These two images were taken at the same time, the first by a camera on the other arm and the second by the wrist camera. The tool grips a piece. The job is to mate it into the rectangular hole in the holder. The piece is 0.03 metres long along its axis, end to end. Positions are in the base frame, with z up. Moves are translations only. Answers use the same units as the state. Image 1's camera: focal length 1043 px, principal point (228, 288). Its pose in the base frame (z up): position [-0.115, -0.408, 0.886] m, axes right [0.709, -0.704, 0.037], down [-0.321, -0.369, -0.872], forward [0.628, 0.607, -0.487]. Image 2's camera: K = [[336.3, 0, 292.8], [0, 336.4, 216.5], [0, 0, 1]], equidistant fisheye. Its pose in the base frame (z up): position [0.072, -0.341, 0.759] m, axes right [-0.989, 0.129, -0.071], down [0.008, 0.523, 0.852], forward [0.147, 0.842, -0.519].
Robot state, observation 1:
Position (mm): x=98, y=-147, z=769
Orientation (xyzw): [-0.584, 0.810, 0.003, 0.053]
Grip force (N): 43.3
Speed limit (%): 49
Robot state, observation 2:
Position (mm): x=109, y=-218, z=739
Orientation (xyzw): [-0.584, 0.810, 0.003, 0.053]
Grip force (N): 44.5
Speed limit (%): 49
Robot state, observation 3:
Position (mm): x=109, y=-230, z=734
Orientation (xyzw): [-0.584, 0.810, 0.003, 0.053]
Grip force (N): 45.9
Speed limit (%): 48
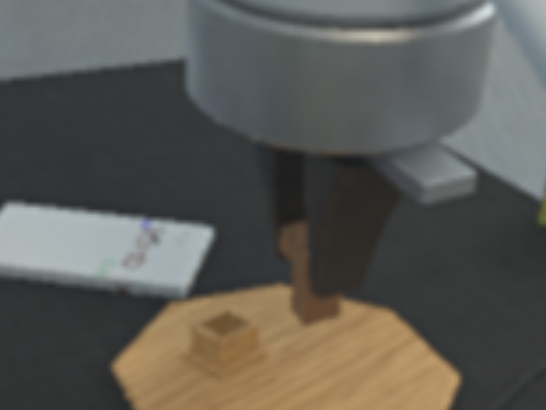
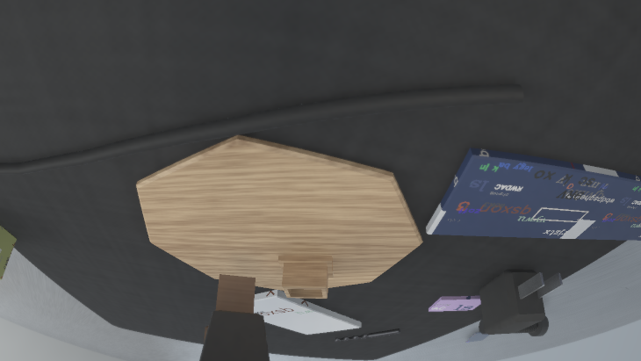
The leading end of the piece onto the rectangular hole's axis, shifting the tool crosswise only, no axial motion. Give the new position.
x=85, y=-213, z=734
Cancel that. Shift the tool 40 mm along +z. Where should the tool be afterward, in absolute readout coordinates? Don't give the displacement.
x=109, y=-230, z=774
